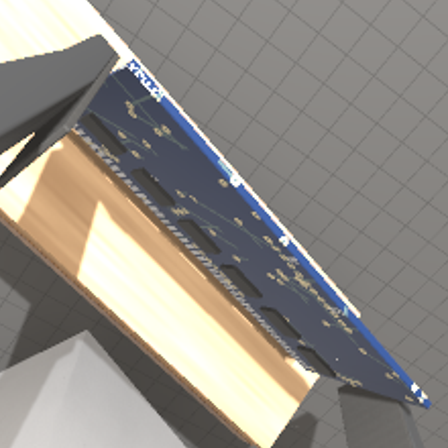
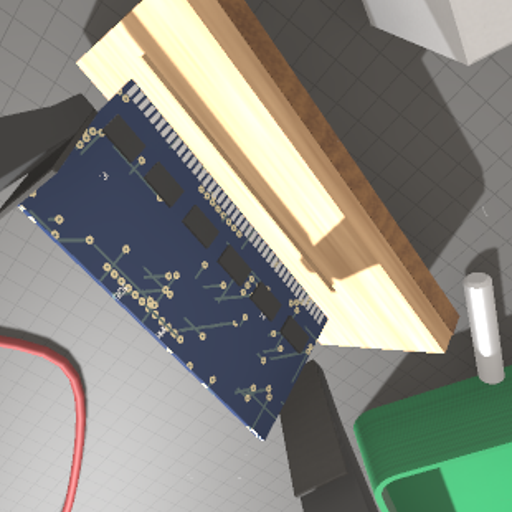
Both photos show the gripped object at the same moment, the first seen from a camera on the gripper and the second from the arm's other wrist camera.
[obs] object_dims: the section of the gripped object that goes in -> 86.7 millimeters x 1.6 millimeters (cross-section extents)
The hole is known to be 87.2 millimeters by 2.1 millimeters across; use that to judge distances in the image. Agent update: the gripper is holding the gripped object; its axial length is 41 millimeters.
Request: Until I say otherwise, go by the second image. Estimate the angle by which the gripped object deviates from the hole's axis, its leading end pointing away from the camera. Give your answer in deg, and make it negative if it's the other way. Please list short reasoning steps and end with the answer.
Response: If it were straight, the gripped object would be seen about 57° from end-on
It's seen about 57° from end-on
Its tail end leans 57 - 57 = 0°
=> 0
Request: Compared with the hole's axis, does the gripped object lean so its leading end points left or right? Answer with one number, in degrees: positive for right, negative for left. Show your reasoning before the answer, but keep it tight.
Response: Leading end at (240, 213)
30 mm back along its center line: (179, 300)
If it were straight, that would be at (180, 301)
The difference has a component of 1.8 px left
At about 4.22 px/mm, that's 1.8 / 4.22 = 0.4 mm
Its tail end leans asin(0.4 / 30) = 1° that way, so its leading end points right
=> 1
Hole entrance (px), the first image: (186, 251)
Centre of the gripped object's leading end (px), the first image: (195, 251)
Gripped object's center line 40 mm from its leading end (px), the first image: (300, 259)
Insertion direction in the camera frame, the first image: [-0.51, 0.01, 0.86]
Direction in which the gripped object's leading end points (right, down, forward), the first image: [-0.52, 0.00, 0.85]
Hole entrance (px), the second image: (249, 187)
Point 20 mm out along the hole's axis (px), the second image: (212, 241)
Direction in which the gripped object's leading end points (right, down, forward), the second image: [0.52, -0.72, 0.46]
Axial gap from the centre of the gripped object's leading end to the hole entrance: 8.4 mm
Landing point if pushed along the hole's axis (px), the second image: (255, 191)
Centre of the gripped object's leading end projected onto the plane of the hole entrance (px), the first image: (179, 250)
